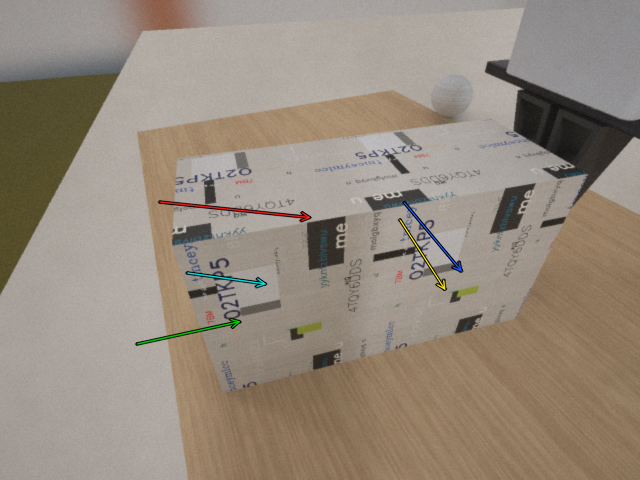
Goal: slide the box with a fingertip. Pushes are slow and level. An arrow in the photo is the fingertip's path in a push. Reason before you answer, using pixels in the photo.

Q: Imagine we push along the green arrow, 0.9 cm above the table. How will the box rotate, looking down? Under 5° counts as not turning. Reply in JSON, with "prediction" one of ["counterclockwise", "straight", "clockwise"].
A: Center of mass: [365, 247]
Path: [136, 344] to [239, 321]
The line of the push goes through the center of mass.
That leaves almost no lever to turn it.
Answer: {"prediction": "straight"}
